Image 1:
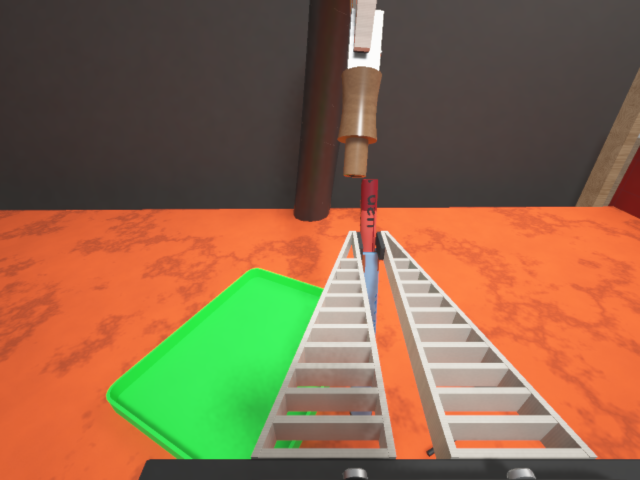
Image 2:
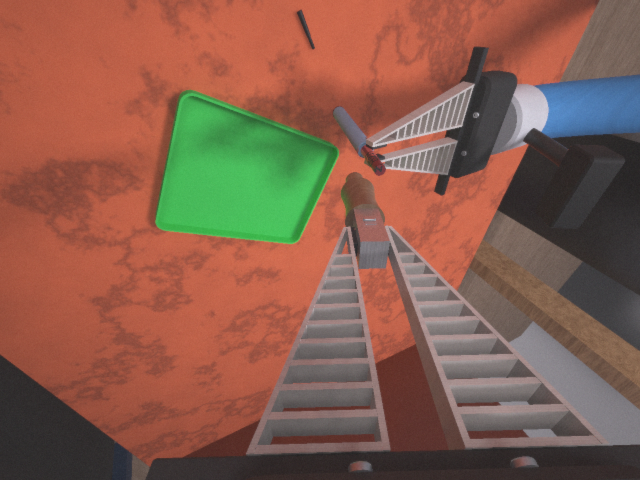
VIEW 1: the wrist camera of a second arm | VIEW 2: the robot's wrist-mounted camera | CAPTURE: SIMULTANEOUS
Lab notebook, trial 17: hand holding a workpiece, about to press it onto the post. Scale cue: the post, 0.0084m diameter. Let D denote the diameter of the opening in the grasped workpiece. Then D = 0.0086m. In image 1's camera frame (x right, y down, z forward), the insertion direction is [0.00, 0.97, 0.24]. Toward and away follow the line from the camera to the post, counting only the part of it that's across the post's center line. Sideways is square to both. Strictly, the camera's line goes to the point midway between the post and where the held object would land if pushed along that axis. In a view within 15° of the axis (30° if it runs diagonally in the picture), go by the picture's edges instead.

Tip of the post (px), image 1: (369, 179)
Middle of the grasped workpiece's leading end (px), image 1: (354, 176)
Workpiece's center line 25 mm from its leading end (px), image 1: (357, 130)
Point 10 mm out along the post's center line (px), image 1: (370, 158)
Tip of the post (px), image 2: (380, 170)
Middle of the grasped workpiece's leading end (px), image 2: (354, 180)
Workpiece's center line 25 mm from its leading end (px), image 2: (358, 196)
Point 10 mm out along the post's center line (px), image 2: (384, 176)
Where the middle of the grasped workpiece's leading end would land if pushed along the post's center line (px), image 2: (354, 179)
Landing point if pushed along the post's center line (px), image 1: (354, 178)

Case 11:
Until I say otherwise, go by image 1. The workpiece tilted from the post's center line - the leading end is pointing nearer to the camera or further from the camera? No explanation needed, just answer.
Nearer

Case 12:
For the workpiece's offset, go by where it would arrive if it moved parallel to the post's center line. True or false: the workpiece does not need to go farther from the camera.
True

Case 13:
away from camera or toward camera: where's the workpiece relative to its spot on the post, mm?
away from camera, 17.5 mm

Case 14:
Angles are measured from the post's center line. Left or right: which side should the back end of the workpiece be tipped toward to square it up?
Left

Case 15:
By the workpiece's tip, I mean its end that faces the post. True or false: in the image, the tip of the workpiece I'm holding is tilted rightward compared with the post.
False
